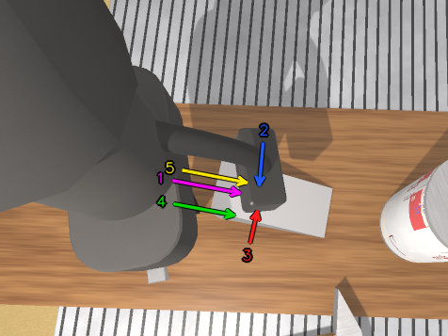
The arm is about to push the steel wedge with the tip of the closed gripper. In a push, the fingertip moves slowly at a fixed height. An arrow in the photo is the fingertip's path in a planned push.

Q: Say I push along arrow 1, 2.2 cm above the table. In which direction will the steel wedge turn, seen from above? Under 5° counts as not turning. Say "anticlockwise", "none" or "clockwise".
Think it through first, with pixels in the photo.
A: The push goes from (173, 180) to (239, 192).
In the photo, it goes mostly right.
The center of mass is at (259, 197).
The push's line passes through the center of mass.
Pushing right, through the center of mass, slides it with almost no turn.
Answer: none
